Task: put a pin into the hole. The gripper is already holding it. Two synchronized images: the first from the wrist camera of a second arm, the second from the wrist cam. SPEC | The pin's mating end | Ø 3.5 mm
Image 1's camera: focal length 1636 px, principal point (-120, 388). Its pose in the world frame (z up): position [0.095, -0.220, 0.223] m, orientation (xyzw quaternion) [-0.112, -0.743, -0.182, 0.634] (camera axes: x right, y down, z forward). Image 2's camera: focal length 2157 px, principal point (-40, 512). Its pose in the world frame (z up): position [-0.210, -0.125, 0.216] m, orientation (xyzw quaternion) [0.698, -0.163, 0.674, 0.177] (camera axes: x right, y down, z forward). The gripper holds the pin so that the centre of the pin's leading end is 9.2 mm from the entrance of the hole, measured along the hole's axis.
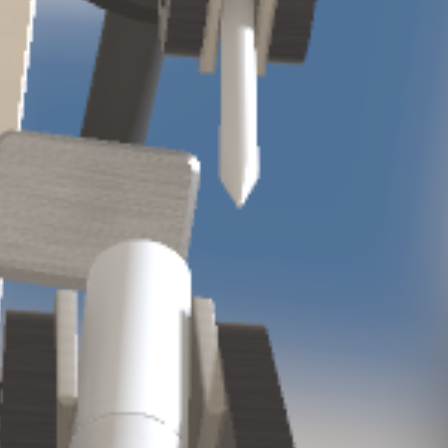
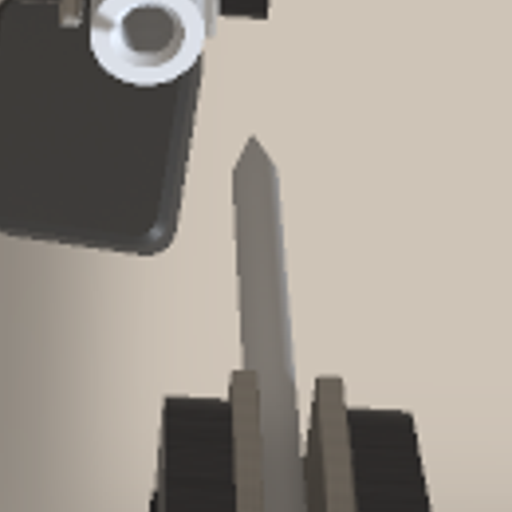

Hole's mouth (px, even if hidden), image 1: (139, 283)
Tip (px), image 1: (239, 204)
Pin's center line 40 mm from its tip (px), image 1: (237, 8)
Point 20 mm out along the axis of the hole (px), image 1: (146, 169)
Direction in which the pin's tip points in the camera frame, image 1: [-0.16, 0.62, -0.77]
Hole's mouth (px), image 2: (147, 34)
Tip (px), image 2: (252, 138)
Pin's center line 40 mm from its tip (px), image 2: (276, 485)
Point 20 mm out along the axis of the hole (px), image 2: (148, 172)
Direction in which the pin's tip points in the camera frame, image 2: [0.06, -0.68, 0.73]
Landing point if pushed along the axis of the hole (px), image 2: (247, 76)
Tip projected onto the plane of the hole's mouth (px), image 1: (240, 260)
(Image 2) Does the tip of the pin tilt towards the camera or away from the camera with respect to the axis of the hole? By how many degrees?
Towards, 1°
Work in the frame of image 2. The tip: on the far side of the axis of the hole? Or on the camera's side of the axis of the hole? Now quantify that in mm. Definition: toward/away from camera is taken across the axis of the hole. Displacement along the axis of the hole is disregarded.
Far side, 4.4 mm
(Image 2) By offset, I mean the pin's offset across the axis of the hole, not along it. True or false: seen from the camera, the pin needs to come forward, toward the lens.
True
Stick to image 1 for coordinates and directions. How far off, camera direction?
2.5 mm too close to the camera.
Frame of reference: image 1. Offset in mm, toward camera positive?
2.5 mm
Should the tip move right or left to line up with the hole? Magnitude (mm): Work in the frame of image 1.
Left, 8.6 mm
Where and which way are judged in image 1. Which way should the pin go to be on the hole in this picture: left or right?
left
